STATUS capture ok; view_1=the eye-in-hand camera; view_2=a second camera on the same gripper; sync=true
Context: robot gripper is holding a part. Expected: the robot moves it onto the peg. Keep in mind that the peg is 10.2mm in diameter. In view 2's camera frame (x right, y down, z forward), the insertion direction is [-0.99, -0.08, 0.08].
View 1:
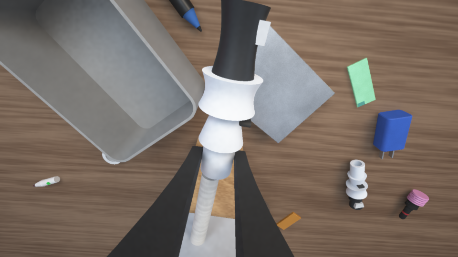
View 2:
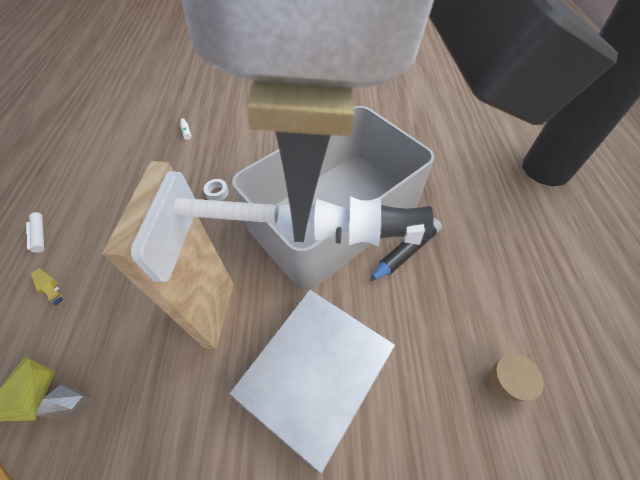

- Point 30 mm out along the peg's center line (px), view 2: (329,217)
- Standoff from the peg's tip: 2.9 mm
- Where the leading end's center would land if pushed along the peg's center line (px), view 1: (214,173)
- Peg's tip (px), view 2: (276,214)

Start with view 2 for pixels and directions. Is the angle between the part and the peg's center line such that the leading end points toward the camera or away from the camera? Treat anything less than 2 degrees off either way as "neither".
neither
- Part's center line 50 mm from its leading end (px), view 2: (371,221)

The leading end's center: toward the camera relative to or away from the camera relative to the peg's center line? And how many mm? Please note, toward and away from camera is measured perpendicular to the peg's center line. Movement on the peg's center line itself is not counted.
Toward, 0.1 mm

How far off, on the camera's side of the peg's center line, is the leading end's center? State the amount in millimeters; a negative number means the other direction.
+0.1
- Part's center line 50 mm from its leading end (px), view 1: (231,83)
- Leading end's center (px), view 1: (215,169)
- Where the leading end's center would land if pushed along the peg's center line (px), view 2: (276,218)
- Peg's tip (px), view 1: (210,174)
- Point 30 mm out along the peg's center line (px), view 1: (220,127)
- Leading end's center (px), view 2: (281,218)

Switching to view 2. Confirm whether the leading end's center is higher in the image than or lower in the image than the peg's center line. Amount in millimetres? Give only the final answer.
Lower, 2.5 mm

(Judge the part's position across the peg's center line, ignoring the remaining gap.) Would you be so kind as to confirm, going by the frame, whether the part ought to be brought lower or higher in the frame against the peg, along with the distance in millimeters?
Higher, 2.5 mm
